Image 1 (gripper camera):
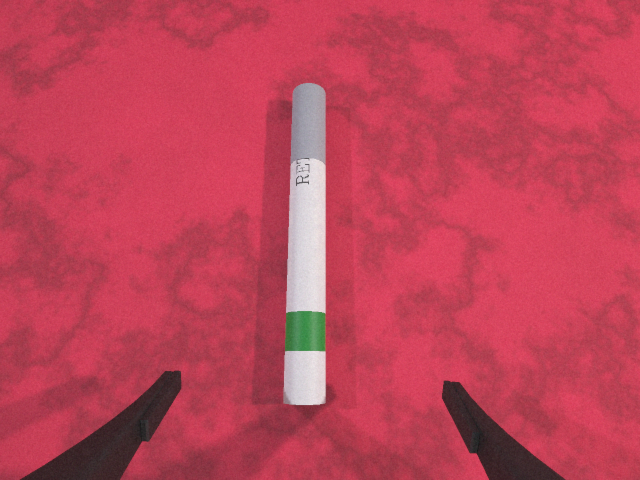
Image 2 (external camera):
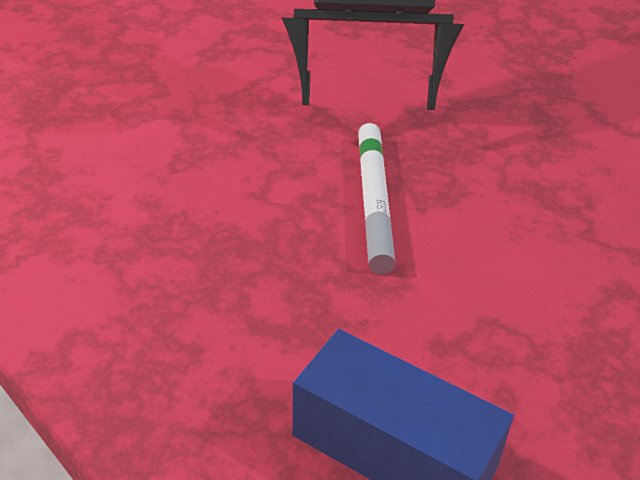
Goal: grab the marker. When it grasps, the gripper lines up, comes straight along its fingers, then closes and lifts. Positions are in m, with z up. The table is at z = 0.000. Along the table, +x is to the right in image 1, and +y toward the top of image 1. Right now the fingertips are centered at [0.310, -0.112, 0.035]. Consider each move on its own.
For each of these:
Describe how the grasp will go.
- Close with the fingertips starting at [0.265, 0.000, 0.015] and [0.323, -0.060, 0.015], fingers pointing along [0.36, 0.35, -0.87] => It slips out of the fingers as they lift.
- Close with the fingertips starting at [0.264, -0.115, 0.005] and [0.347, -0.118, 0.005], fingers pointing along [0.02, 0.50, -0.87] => It's held firmly, and lifts cleanly.
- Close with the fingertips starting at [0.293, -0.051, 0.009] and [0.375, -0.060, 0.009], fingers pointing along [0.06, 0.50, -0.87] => It's held firmly, and lifts cleanly.
